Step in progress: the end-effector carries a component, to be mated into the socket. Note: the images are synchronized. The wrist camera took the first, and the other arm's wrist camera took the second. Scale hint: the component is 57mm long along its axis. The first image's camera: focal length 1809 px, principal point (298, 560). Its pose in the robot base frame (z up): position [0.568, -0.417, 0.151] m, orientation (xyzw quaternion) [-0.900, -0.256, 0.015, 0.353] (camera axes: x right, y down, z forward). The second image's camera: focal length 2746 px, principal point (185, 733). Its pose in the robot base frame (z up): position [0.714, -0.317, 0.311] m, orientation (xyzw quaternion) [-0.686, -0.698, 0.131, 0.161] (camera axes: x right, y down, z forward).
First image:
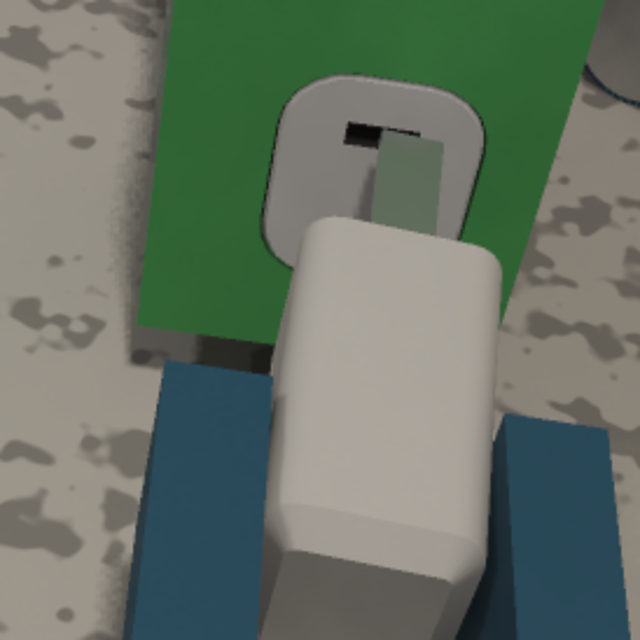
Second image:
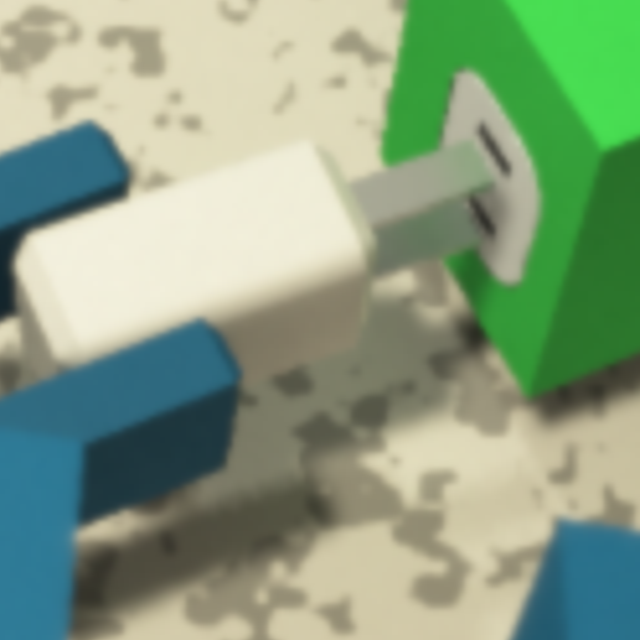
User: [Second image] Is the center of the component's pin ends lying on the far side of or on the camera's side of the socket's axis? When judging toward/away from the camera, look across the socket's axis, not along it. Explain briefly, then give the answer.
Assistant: The second image: leading end at (479, 191), socket at (486, 181)
The first image: leading end at (398, 187), socket at (370, 187)
Let g be the gap along the axis, d the offset away from the second image's camera, and s the offset downward in the second image
s ≈ 0.8 mm
In the second image it looks 1.3 mm out along the axis: 0.92 g + 0.38 d = 1.3
In the first image it looks 2.8 mm across the axis (right is positive): -0.63 d + 0.78 s = 2.8
Solving: g = 2.8 mm, d = -3.5 mm
So: camera's side
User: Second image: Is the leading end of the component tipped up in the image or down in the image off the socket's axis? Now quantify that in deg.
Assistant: 2 deg down
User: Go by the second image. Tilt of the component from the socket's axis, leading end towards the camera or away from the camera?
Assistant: towards
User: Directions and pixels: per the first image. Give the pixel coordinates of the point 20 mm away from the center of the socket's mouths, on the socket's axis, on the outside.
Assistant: (369, 314)
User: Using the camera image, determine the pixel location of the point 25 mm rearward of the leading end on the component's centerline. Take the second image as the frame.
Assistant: (287, 259)
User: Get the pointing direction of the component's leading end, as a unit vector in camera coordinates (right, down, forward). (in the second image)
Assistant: [0.93, -0.35, 0.15]
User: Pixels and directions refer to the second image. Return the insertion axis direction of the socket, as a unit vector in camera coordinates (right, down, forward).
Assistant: [0.90, -0.39, 0.21]
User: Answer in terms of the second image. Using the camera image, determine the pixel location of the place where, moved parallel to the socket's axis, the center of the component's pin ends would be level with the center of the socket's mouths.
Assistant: (499, 183)
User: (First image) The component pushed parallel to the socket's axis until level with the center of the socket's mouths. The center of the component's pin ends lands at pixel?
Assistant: (398, 171)
